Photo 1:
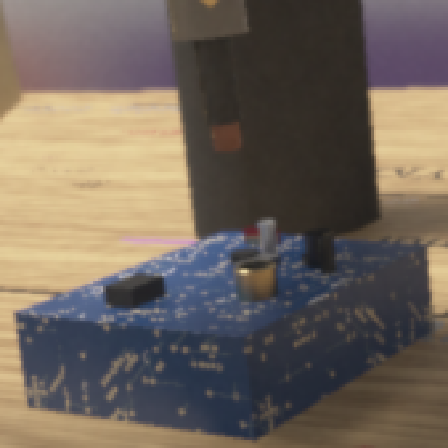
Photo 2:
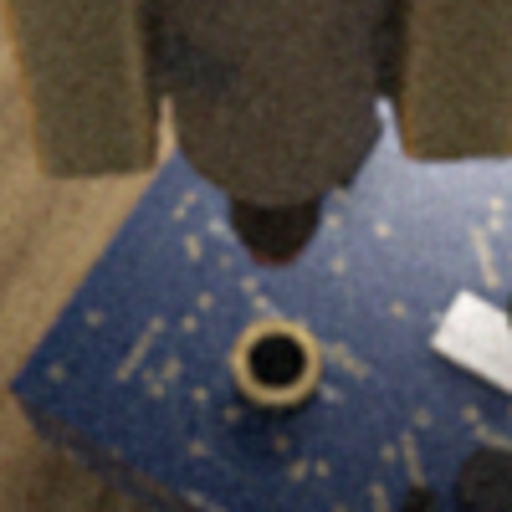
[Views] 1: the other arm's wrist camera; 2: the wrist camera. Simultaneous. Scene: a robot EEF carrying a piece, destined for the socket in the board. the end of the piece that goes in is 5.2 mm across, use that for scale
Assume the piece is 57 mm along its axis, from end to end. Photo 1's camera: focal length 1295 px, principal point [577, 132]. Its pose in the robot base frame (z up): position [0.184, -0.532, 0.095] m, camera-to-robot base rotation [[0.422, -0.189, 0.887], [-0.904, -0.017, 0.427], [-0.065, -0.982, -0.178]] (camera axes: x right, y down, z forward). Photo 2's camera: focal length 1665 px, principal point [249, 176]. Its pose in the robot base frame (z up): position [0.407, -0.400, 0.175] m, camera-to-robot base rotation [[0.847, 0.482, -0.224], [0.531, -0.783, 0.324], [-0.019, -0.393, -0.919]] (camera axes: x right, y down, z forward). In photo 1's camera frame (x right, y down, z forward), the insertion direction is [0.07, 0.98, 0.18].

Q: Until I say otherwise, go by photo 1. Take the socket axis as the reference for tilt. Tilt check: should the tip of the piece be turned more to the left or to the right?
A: left

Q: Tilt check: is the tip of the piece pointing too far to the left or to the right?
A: right
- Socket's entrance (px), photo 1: [254, 265]
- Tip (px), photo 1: [228, 148]
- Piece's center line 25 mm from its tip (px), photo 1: [209, 23]
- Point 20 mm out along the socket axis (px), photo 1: [243, 168]
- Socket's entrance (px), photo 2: [277, 360]
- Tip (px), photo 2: [275, 240]
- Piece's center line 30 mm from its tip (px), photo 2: [273, 55]
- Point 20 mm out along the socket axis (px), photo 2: [276, 288]
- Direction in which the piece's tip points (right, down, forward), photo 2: [0.02, 0.42, 0.91]
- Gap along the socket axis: 24 mm
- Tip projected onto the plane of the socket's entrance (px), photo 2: [276, 334]
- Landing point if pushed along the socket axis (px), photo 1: [241, 266]
